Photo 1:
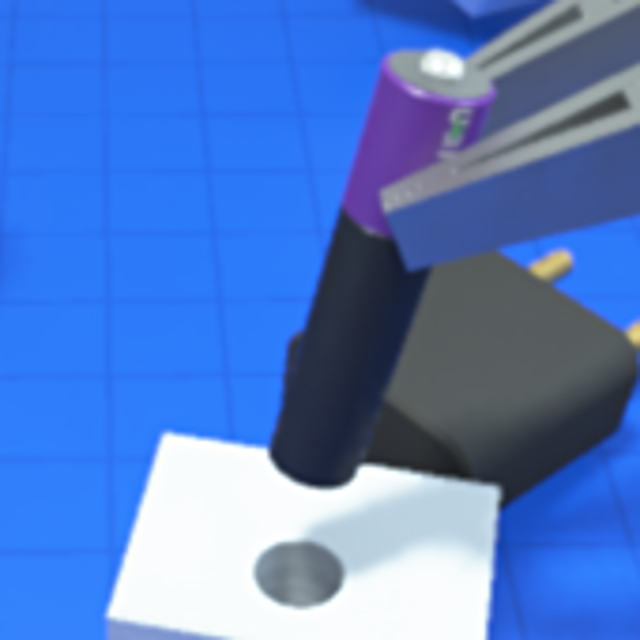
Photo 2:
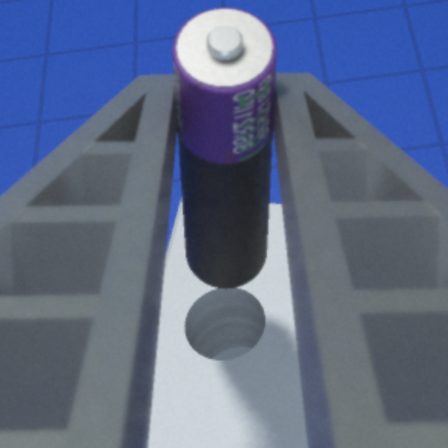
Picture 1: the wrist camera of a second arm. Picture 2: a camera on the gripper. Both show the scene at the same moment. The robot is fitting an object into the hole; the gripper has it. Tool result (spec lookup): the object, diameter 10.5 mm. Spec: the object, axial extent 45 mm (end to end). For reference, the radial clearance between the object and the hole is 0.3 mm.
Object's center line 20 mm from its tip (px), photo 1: (363, 307)
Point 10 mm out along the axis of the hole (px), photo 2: (215, 279)
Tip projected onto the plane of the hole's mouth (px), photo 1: (298, 559)
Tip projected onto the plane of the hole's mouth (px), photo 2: (241, 321)
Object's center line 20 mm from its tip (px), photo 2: (225, 170)
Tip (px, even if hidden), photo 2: (226, 251)

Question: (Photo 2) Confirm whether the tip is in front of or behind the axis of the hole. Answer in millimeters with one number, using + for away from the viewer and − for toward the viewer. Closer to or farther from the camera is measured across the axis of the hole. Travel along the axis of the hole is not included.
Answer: -0.5
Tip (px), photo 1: (311, 463)
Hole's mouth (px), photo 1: (298, 573)

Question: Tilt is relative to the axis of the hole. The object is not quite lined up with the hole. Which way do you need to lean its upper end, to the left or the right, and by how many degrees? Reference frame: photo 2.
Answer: To the left, 5°

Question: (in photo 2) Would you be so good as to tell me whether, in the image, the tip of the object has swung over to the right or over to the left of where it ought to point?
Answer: It has swung 5° over to the left.

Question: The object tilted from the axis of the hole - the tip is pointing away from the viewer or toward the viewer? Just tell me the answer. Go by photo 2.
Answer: Away

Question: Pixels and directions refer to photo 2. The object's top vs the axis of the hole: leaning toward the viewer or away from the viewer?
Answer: Toward
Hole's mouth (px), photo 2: (224, 322)
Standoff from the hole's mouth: 16.0 mm
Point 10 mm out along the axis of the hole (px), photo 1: (306, 515)
